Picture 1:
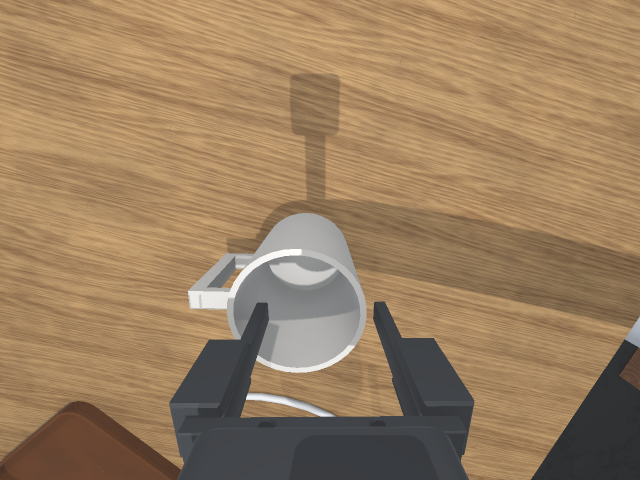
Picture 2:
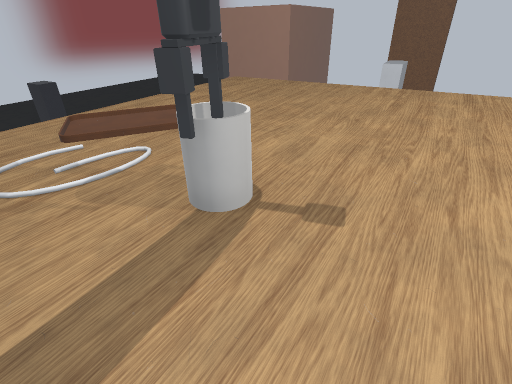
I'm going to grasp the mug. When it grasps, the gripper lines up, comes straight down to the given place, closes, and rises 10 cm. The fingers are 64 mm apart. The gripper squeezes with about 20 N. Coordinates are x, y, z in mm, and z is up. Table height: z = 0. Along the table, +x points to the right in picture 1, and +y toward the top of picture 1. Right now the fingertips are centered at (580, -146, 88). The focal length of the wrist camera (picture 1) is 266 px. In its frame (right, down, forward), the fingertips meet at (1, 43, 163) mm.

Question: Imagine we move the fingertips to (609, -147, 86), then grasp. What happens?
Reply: It's held firmly, and lifts cleanly.

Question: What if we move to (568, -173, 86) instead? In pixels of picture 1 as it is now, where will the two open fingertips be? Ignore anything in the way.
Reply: (253, 345) and (352, 344)

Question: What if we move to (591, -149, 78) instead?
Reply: (289, 306) and (387, 306)

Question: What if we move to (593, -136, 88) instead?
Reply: (290, 296) and (396, 295)

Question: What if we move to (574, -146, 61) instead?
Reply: (267, 290) and (357, 290)
